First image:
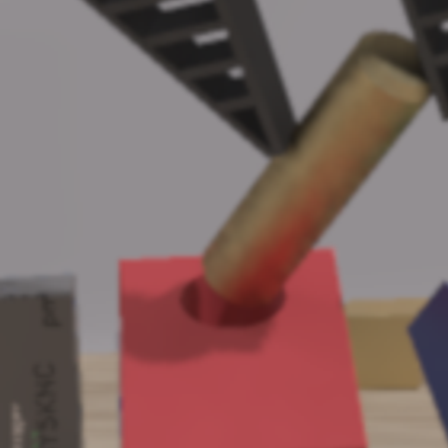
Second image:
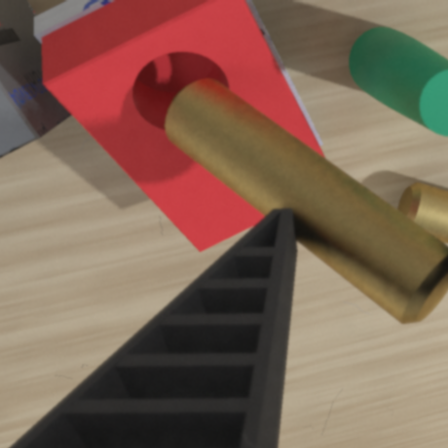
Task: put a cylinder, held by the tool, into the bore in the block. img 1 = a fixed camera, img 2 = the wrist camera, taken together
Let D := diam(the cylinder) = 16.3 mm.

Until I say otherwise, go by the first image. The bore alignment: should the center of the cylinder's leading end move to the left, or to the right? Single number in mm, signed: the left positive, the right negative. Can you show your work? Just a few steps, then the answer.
Tip at (236, 278), bore at (233, 297)
Gap along the axis ≈ 5.0 mm
Pushed straight in, it lands at (236, 299)
Its miss has a component of 3.3 px to the right
Scale that way ≈ 5.21 px/mm
Offset = 3.3 / 5.21 = 0.6 mm
=> +0.6
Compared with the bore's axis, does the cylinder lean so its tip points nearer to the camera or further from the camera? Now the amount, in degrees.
16° further
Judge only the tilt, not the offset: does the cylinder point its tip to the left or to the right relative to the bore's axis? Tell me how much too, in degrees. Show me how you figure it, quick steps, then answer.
Tip at (236, 278)
50 mm back along its center line: (358, 116)
If it were straight, that would be at (231, 50)
The difference has a component of 124.9 px to the right
At about 5.6 px/mm, that's 124.9 / 5.6 = 22.3 mm
Its rear end leans asin(22.3 / 50) = 26° that way, so its tip points to the left
=> 26° left
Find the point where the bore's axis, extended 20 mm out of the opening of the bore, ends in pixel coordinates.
(231, 210)
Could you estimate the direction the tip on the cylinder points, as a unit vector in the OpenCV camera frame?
[-0.52, 0.62, 0.59]
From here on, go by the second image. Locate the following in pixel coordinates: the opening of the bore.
(182, 93)
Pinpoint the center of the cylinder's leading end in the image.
(190, 108)
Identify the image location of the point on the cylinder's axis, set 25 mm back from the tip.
(273, 171)
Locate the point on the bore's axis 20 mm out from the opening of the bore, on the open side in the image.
(198, 151)
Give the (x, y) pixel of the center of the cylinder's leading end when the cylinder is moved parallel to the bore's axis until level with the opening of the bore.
(186, 95)
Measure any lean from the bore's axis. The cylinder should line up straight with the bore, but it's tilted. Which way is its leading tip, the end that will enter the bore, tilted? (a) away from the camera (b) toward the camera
b
